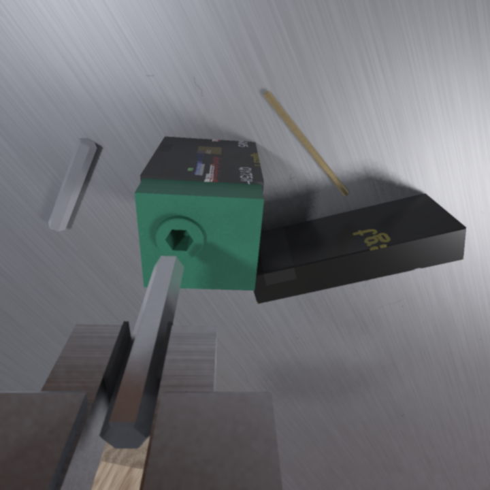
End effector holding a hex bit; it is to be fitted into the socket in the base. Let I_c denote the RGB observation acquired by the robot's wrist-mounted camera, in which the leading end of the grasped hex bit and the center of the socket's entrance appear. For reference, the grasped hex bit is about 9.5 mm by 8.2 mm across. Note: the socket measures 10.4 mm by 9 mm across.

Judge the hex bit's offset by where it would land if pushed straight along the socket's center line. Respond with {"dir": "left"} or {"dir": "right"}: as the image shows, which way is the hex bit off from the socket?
{"dir": "left"}
